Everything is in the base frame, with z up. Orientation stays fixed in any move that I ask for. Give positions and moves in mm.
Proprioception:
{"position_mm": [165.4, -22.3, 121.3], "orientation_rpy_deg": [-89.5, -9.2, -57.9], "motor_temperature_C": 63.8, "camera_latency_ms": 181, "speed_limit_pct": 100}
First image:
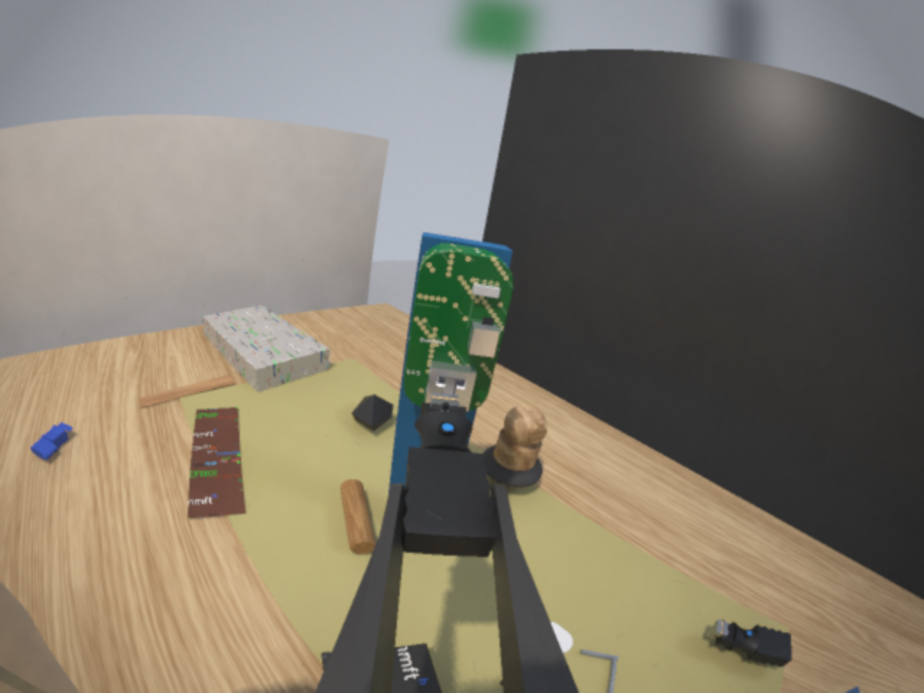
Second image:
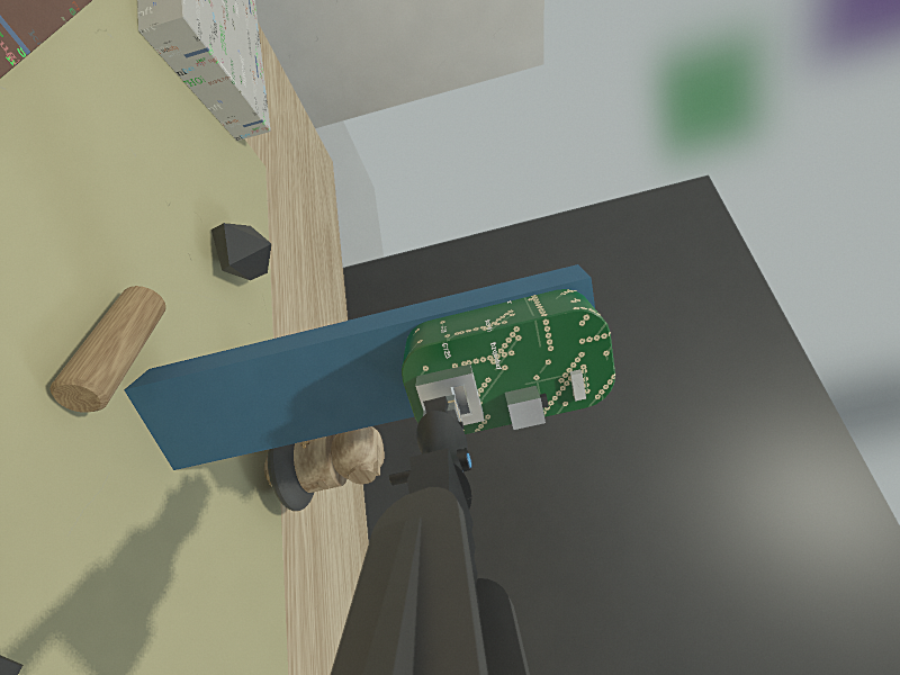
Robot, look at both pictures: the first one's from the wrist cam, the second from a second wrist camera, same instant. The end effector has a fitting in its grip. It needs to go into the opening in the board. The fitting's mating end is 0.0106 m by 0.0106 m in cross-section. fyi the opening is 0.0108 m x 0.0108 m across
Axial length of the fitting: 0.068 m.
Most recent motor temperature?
63.8 C

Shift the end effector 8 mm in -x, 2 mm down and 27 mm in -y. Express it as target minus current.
[-8.0, -27.0, -2.0]
